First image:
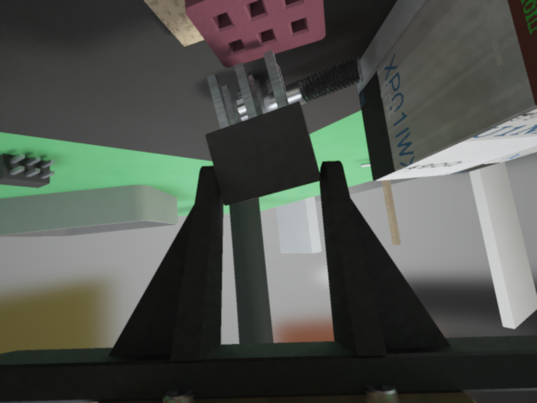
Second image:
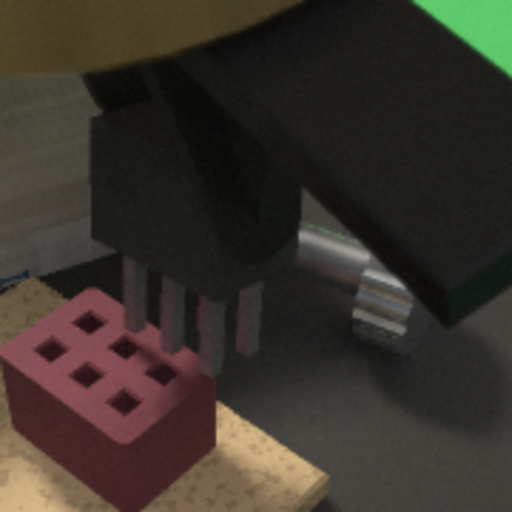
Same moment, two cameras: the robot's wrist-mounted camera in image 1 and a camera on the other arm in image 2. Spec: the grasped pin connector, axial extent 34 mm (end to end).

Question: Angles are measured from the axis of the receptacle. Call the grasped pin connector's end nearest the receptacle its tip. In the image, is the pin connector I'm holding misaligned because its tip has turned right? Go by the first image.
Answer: No

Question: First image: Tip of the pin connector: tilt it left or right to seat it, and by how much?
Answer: Right by 9°

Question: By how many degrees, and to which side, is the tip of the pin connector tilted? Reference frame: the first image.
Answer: 9° to the left

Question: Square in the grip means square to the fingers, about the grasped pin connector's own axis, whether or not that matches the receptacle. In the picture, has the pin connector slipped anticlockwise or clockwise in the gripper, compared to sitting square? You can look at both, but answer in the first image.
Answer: anticlockwise

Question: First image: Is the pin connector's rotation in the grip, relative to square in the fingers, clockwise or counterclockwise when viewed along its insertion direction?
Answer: Counterclockwise

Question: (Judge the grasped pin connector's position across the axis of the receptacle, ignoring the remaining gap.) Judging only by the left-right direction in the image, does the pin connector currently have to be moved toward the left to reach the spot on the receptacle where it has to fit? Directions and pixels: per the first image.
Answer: No

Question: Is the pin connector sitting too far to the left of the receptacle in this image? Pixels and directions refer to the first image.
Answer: Yes

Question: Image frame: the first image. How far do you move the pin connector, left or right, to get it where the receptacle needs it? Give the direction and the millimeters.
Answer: 5.5 mm right

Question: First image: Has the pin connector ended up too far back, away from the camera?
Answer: Yes

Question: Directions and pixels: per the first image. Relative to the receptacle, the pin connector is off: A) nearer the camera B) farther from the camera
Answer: B

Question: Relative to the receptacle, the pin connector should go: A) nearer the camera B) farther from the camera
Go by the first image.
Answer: A

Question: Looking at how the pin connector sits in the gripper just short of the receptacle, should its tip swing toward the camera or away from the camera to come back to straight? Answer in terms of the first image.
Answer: Its tip should swing 9° away from the camera.

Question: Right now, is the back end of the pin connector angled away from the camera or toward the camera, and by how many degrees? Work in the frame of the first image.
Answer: Away from the camera, 9 degrees
